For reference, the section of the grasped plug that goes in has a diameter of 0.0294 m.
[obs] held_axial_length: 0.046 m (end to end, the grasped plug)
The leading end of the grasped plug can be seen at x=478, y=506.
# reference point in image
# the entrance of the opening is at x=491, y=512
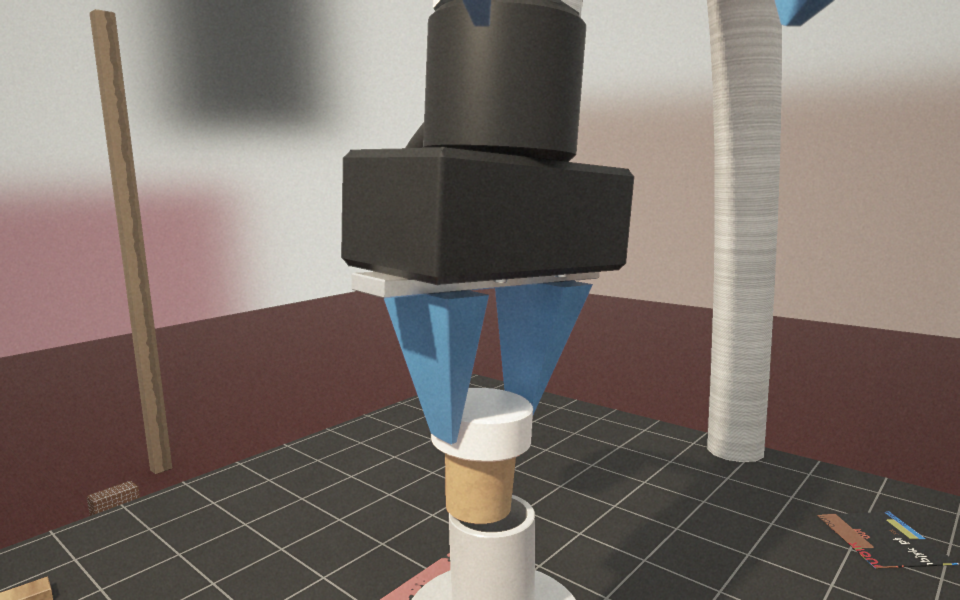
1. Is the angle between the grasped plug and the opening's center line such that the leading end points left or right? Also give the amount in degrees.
left, 3.5°

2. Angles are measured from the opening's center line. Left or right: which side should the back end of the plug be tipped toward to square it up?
Left

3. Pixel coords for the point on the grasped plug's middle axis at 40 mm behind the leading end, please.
x=482, y=416

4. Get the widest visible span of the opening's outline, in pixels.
72 px

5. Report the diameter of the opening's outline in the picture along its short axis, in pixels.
37 px

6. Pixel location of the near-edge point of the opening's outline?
x=492, y=532

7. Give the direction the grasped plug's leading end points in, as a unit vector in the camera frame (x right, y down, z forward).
[-0.04, 0.98, 0.18]

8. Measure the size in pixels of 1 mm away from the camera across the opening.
1.2

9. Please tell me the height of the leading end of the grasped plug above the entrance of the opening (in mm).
1.9 mm

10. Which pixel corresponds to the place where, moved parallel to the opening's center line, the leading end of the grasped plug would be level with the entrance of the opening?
x=478, y=510

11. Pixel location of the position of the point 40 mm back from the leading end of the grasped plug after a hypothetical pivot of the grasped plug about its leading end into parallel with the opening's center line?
x=476, y=417
